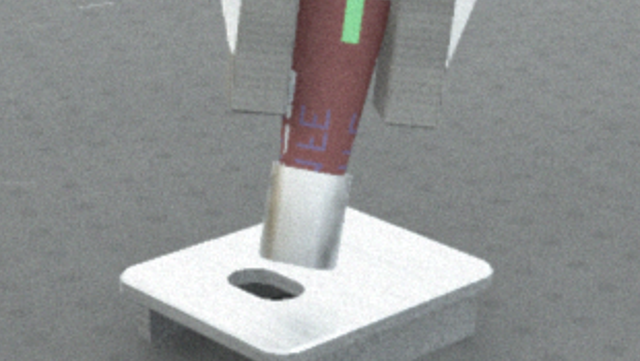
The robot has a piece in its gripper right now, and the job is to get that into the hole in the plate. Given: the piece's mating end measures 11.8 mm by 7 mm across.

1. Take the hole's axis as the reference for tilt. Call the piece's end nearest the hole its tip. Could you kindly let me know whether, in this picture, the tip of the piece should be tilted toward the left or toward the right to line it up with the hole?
The tip should be tilted toward the right.
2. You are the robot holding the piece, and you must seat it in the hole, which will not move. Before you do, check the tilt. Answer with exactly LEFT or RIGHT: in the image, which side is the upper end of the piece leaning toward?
RIGHT
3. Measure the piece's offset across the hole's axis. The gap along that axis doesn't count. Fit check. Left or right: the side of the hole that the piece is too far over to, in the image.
Right
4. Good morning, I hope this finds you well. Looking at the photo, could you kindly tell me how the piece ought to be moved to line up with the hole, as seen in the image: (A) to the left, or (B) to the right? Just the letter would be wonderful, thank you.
A
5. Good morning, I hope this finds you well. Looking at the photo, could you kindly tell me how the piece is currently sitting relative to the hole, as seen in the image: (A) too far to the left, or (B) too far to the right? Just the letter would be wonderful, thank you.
B
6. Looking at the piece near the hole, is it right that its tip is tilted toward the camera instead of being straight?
Yes
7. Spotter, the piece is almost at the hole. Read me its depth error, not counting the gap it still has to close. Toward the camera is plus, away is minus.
+5.1 mm
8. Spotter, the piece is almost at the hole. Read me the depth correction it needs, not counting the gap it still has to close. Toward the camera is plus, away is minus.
-5.1 mm
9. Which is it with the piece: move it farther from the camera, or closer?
Move it farther from the camera, 5.1 mm.
